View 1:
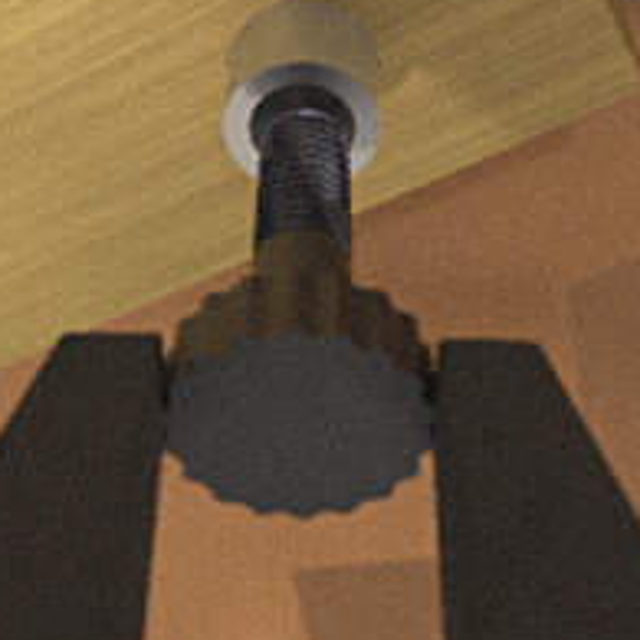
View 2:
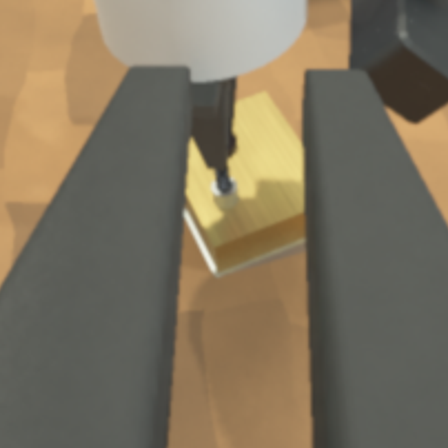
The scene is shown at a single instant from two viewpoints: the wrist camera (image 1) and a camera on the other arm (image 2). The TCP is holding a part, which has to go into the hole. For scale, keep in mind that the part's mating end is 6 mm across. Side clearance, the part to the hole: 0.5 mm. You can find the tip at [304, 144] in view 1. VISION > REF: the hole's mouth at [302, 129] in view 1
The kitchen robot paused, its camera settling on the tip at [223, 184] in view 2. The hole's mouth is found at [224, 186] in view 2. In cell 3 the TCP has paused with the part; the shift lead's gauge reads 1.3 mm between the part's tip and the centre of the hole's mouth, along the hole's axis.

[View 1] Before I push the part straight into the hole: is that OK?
Yes. It's lined up and straight, so guide it straight in.
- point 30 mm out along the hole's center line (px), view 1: [293, 484]
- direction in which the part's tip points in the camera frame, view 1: [0.02, -0.68, 0.73]
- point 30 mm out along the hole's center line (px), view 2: [217, 132]
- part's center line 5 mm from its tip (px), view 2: [222, 175]
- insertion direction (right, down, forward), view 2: [0.07, 0.76, 0.65]
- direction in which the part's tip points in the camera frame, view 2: [0.07, 0.76, 0.65]
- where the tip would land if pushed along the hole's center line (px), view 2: [223, 186]
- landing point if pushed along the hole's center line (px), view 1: [305, 132]
